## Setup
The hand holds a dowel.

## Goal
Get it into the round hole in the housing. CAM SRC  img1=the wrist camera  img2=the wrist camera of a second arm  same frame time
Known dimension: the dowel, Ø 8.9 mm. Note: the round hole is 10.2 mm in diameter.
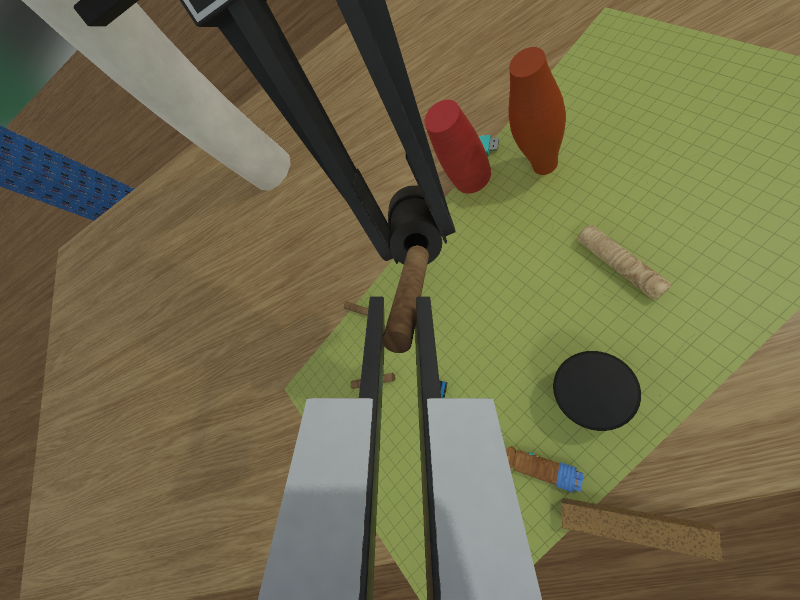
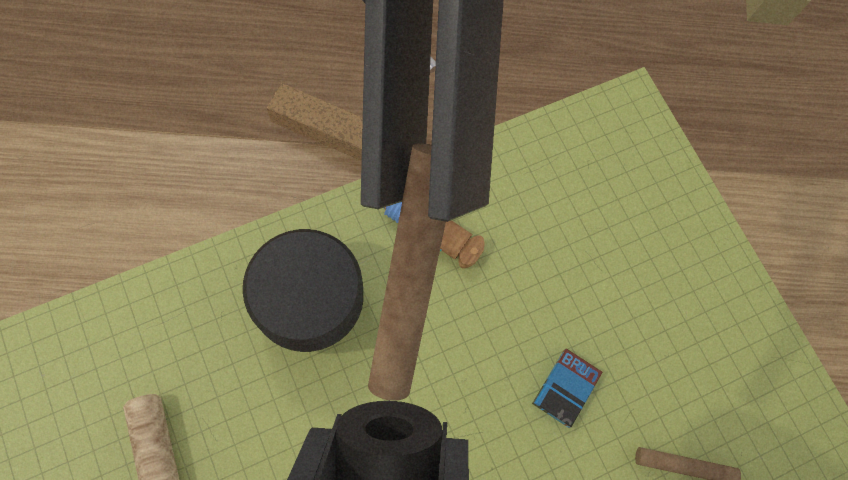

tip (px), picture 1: [417, 255]
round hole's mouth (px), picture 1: [416, 244]
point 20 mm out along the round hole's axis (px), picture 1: [417, 270]
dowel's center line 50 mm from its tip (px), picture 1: [397, 339]
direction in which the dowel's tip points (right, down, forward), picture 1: [0.16, -0.60, 0.78]
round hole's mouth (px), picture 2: [389, 426]
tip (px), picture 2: [389, 388]
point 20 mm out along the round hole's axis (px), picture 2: [392, 338]
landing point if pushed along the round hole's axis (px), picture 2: [387, 425]
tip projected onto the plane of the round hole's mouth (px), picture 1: [417, 244]
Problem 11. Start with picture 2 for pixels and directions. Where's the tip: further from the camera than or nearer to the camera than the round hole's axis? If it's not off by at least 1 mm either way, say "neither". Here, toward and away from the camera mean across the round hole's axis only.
neither
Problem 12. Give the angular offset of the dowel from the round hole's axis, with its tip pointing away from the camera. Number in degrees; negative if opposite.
5
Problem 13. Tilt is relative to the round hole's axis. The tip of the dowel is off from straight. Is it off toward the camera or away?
away
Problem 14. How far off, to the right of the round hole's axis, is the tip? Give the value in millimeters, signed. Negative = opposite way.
-0.4
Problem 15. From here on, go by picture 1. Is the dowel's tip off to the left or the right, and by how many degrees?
The right, 9°
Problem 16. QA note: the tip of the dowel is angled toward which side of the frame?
Right
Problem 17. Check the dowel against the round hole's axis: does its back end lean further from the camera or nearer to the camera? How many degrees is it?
nearer, 1°
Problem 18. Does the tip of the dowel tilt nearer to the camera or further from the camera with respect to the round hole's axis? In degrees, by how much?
further, 1°
